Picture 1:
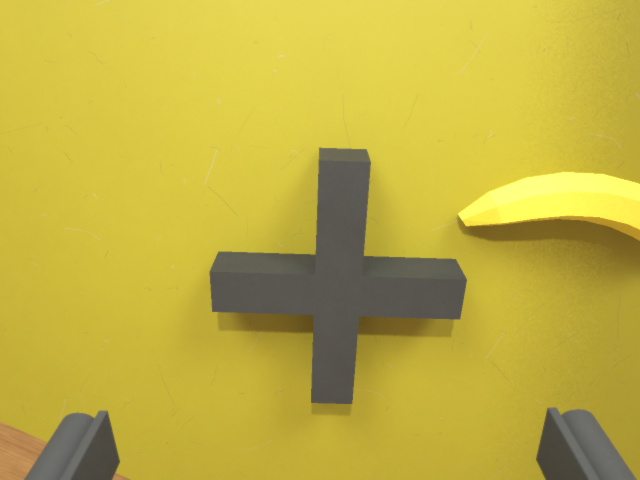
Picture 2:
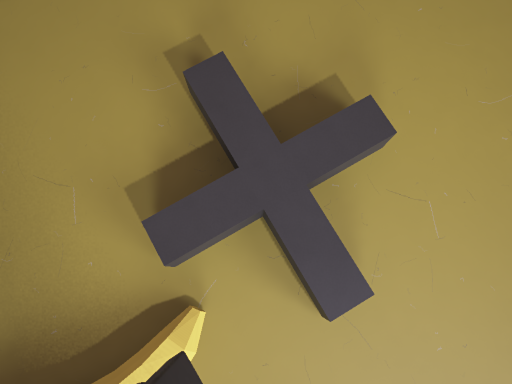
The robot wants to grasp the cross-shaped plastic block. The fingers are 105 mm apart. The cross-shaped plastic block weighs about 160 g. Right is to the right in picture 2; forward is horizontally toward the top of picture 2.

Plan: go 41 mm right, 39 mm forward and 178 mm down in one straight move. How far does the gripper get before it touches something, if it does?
About 158 mm
